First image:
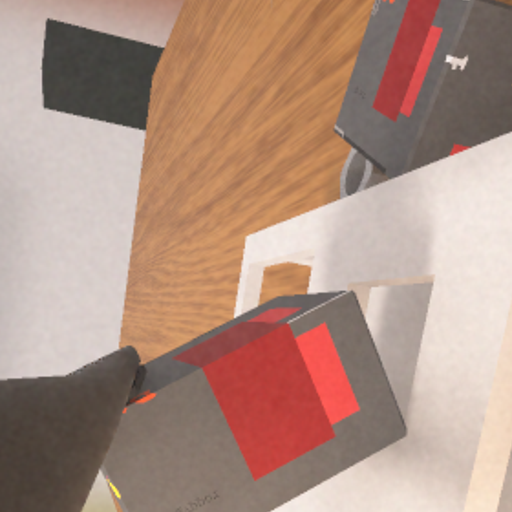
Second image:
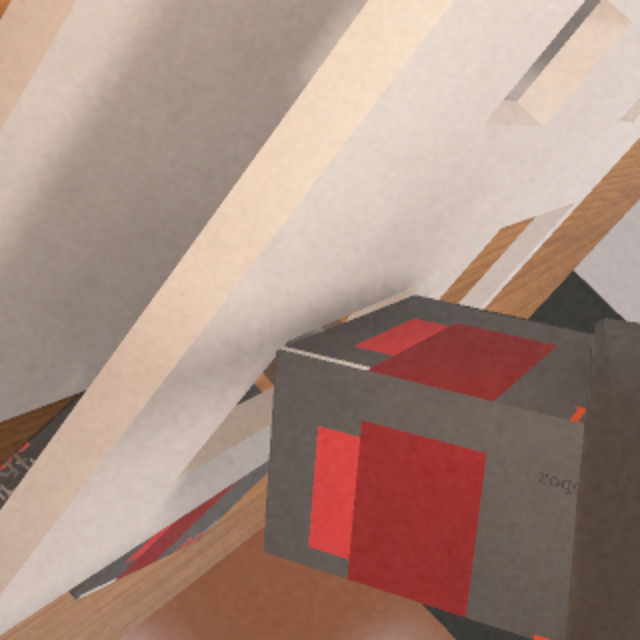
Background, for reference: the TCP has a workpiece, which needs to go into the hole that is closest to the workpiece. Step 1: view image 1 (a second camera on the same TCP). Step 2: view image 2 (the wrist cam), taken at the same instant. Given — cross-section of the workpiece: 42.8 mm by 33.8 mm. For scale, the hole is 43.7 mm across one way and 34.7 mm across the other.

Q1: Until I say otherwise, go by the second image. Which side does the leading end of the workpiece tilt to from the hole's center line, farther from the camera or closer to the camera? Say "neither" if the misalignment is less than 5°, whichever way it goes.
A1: Farther
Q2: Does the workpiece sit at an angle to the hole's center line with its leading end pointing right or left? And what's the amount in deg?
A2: 26° left
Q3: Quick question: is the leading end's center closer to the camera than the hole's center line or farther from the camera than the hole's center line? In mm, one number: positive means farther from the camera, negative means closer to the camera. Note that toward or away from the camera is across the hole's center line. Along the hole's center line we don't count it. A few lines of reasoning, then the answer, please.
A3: The second image: leading end at (344,405), hole at (309,372)
The first image: leading end at (339,357), hole at (372,350)
Let g be the gap along the axis, d the offset away from the second image's camera, and s the offset to the right in the second image
s ≈ 0.3 mm
In the second image it looks 8.7 mm out along the axis: 0.98 g + 0.2 d = 8.7
In the first image it looks 2.7 mm across the axis (down is positive): -0.58 d + 0.82 s = 2.7
Solving: g = 9.7 mm, d = -4.2 mm
=> -4.2
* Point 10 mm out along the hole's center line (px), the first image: (335,345)
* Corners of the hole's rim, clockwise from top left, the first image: (348,283), (435,274), (402,435), (325,408)
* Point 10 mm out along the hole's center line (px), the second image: (346,409)
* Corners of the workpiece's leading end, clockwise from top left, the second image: (276,351), (408,299), (393,444), (263,542)
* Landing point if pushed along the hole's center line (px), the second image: (307,367)
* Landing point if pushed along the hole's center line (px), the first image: (376,363)
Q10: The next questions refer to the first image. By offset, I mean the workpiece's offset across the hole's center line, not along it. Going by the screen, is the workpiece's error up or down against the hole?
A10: The error is down on the screen.
